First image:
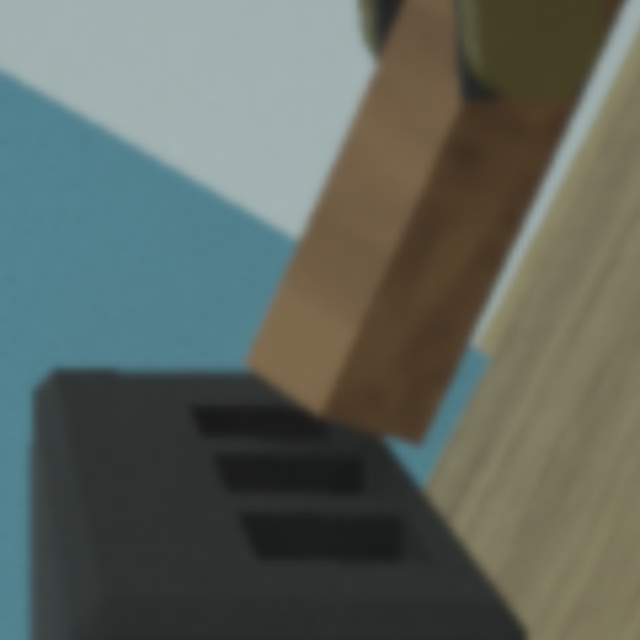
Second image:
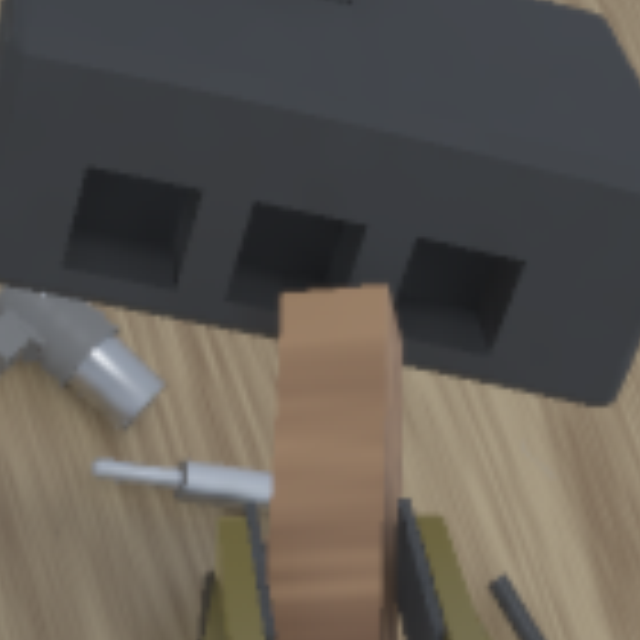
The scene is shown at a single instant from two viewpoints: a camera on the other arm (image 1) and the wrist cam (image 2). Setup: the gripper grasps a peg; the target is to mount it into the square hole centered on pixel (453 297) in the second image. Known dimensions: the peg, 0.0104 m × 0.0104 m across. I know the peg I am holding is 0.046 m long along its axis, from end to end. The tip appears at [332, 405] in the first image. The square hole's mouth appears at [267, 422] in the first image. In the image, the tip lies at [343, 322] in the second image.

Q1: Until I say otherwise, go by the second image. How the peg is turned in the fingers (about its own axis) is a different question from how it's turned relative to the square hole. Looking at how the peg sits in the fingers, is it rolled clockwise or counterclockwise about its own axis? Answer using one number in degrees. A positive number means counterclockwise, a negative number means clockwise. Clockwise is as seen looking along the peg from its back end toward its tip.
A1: +15
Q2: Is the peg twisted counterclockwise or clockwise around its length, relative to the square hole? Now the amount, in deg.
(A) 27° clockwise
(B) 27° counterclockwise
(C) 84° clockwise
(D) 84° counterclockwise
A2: B
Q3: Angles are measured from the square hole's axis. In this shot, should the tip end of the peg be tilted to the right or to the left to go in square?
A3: It should be tilted to the left.
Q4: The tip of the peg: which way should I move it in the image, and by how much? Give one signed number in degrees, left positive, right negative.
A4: 11°
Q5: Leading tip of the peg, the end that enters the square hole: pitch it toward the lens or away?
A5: Away
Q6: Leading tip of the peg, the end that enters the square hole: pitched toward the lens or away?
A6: Toward the lens
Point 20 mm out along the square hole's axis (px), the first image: [276, 172]
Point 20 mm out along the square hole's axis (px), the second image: [483, 406]
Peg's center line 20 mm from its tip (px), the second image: [338, 489]
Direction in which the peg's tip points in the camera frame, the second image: [0.10, -0.86, 0.50]
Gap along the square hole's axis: 3.9 mm
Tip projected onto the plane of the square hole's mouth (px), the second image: [340, 302]
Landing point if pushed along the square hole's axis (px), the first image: [330, 456]
